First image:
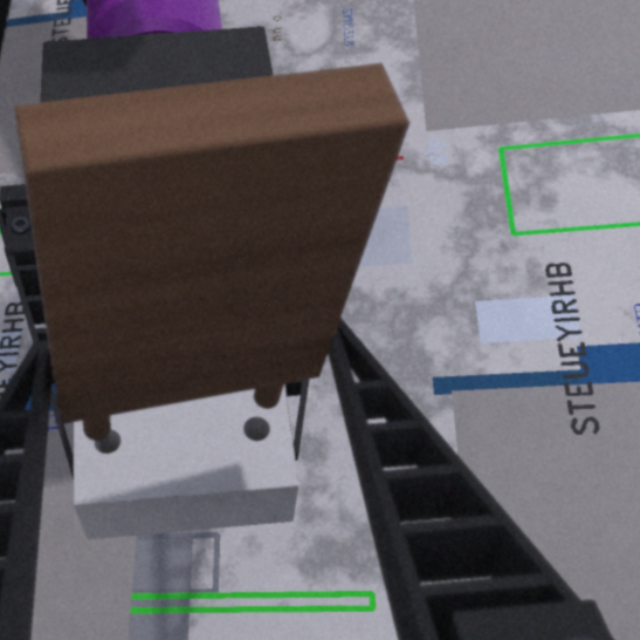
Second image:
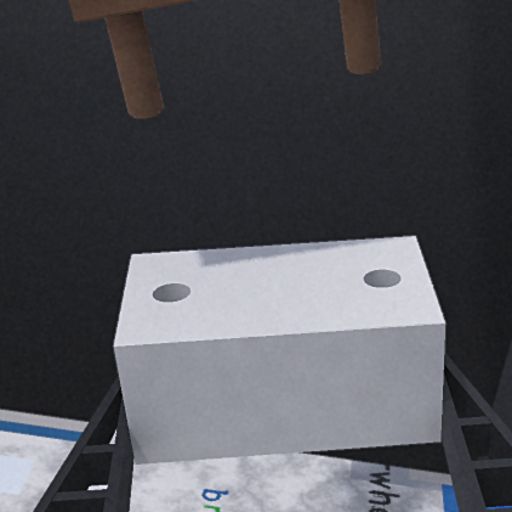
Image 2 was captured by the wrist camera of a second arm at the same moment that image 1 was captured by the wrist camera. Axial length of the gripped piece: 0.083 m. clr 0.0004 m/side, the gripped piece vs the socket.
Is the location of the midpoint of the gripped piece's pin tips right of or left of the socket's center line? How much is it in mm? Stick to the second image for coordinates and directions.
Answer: Left, 0.9 mm
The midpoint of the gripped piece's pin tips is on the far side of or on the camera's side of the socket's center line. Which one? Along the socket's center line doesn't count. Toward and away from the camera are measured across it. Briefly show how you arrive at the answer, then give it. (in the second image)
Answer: The second image: tip at (257, 91), socket at (277, 285)
The first image: tip at (183, 413), socket at (182, 435)
Let g be the gap along the axis, d the offset away from the second image's camera, and s the offset to the right in the second image
s ≈ -0.9 mm
In the second image it looks 29.7 mm out along the axis: 0.87 g + 0.49 d = 29.7
In the first image it looks 4.1 mm out along the axis: 0.42 g - 0.91 d + 0.03 s = 4.1
Solving: g = 29.1 mm, d = 8.9 mm
Final answer: Far side
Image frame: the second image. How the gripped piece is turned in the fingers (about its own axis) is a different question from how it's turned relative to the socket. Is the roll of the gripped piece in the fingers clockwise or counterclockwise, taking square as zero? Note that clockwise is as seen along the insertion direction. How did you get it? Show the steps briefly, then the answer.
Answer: Across its tip, its midline runs from (130, 117) to (380, 66)
Square in the fingers, that would run from (130, 110) to (384, 71)
So it's rolled about 9° counterclockwise
Final answer: Counterclockwise
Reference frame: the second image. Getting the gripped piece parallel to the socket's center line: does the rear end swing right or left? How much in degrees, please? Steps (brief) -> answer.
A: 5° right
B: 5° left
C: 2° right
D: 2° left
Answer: Tip at (257, 91)
10 mm back along its center line: (246, 24)
If it were straight, that would be at (252, 24)
The difference has a component of 6.3 px left
At about 6.8 px/mm, that's 6.3 / 6.8 = 0.9 mm
Its rear end leans asin(0.9 / 10) = 5° that way, so its tip points right
Final answer: A
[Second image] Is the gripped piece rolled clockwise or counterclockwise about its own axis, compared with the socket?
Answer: Counterclockwise
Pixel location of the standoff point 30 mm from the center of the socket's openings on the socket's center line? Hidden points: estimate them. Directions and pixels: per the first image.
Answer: (175, 371)
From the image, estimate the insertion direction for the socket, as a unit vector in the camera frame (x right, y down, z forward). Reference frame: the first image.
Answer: [0.02, 0.53, 0.85]
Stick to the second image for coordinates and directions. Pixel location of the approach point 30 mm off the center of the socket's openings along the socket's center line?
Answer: (264, 103)
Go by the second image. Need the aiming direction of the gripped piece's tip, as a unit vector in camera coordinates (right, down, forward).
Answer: [0.13, 0.82, 0.55]
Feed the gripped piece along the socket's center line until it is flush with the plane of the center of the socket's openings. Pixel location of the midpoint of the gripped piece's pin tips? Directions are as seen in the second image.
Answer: (269, 260)
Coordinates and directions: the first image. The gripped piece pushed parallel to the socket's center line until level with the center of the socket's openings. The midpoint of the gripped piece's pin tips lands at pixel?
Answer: (189, 471)
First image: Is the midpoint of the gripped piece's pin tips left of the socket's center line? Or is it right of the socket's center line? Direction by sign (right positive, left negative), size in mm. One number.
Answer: 0.7
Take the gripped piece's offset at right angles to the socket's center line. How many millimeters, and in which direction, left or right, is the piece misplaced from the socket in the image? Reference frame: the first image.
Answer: 0.7 mm, right
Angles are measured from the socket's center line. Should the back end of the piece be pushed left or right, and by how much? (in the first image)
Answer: Left, 5°
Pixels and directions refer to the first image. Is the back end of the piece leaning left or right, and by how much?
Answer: Right, 5°
